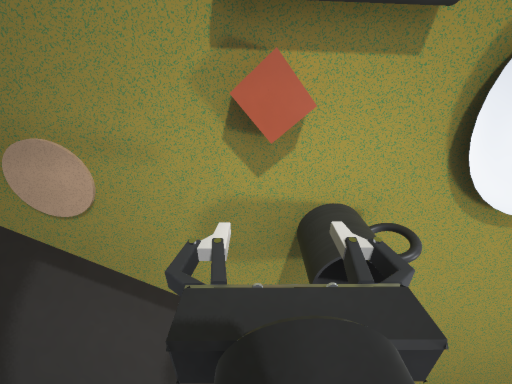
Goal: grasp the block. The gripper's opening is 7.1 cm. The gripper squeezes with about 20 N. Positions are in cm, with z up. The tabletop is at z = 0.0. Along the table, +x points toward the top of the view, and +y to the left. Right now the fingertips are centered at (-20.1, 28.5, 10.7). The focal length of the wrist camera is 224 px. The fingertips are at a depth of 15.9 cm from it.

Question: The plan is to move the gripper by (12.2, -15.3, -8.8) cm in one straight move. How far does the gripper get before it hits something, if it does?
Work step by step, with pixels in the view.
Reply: Path of the gripper's tip: (280, 227) to (461, 43)
Height above the table: 10.7 cm to 2.0 cm
Nothing is in the way.
Answer: All the way
